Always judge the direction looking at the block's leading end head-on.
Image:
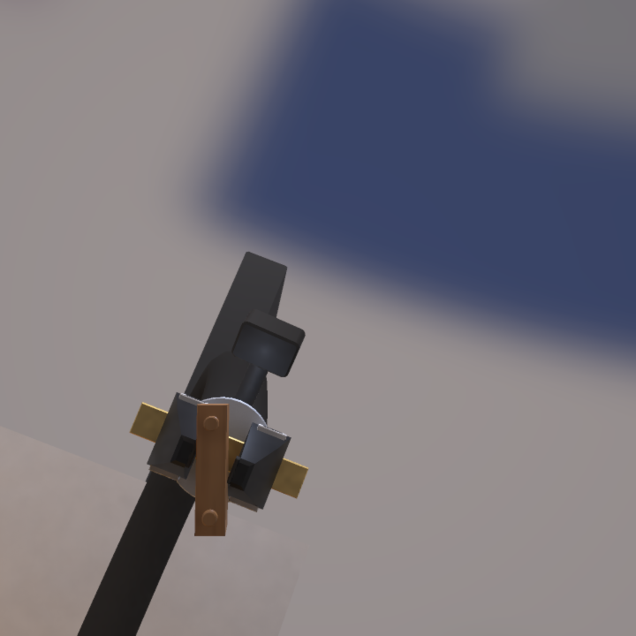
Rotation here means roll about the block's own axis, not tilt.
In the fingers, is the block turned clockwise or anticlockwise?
Anticlockwise

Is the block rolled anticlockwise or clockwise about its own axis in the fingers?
Anticlockwise
